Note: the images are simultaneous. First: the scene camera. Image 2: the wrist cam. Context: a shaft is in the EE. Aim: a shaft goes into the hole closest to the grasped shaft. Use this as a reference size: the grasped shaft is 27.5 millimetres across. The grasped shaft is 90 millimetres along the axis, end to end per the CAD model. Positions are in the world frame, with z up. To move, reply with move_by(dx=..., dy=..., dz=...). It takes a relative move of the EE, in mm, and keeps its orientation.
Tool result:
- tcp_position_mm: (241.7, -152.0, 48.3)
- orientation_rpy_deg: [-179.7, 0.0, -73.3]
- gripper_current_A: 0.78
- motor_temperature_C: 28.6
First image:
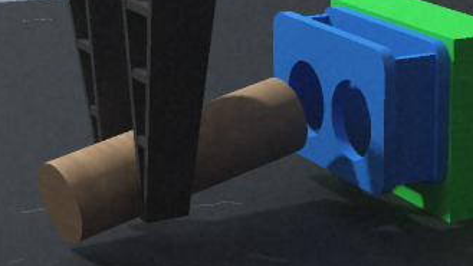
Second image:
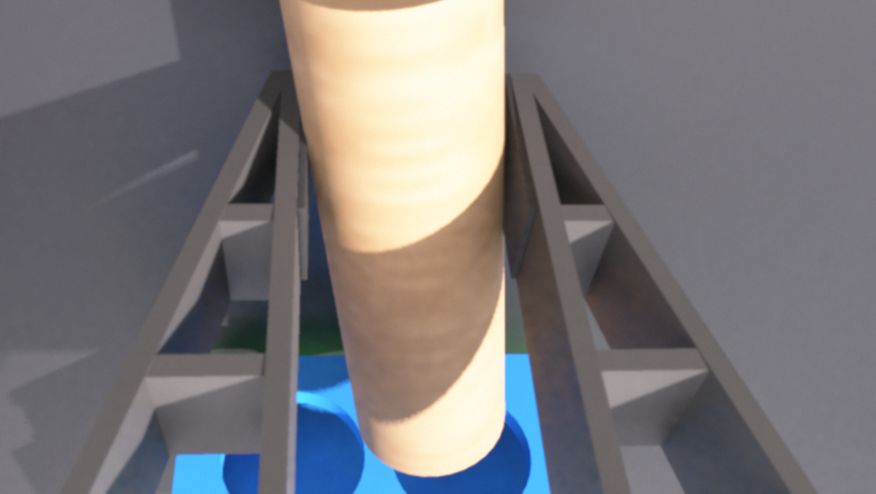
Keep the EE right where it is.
move_by(dx=0.0, dy=0.0, dz=0.0)
